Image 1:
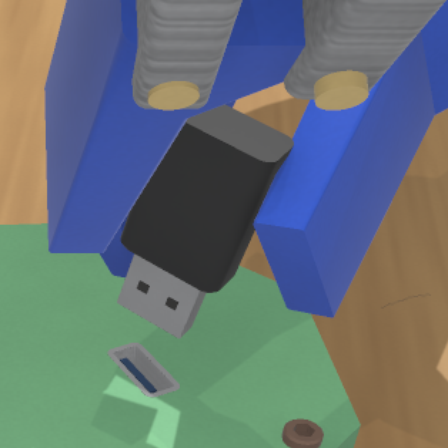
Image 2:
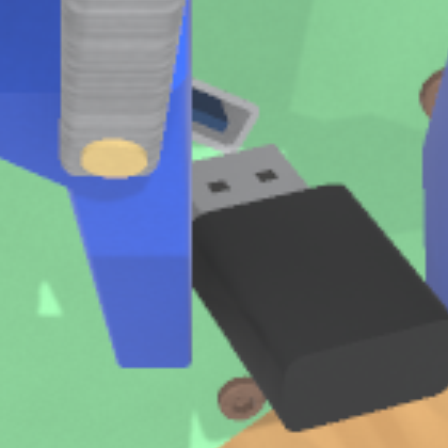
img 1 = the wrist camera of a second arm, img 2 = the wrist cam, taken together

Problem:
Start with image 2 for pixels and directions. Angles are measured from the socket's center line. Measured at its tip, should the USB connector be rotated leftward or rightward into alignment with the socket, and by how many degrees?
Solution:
Rightward, 10.7°
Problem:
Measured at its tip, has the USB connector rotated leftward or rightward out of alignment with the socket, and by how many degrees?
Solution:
Leftward, 10.7°
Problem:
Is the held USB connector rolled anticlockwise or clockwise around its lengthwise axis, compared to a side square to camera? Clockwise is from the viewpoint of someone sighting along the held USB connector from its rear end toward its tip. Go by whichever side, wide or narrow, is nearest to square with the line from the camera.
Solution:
Clockwise
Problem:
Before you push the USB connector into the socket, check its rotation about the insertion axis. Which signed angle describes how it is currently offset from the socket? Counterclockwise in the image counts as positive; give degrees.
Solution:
+29.2°
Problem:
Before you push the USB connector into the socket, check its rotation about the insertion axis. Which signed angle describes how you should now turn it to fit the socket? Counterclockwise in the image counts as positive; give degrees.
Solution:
-29.2°
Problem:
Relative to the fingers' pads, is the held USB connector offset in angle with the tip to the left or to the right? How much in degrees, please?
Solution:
Left, 21.8°
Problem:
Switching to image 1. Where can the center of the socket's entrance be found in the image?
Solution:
(143, 369)
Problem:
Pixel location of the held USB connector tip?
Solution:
(153, 314)
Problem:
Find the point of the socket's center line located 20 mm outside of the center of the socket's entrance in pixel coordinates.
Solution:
(157, 271)
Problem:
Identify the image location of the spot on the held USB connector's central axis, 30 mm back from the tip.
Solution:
(214, 162)
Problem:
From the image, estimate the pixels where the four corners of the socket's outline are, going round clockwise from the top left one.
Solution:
(112, 352), (136, 345), (175, 386), (150, 394)
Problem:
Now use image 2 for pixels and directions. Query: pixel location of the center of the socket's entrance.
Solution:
(194, 110)
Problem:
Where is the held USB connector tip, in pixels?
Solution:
(221, 172)
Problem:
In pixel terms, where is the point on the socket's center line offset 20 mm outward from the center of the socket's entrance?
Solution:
(230, 213)
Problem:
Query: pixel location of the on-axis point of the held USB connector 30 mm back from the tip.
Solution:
(342, 336)
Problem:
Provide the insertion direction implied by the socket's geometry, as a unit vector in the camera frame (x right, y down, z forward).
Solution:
[-0.18, -0.73, 0.66]
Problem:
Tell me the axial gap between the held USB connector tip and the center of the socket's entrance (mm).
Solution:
12 mm
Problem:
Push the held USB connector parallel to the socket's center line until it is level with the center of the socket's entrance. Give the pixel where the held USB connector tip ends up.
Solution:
(200, 112)
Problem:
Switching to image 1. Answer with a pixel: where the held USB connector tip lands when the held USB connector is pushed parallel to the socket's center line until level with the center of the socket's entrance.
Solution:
(145, 371)
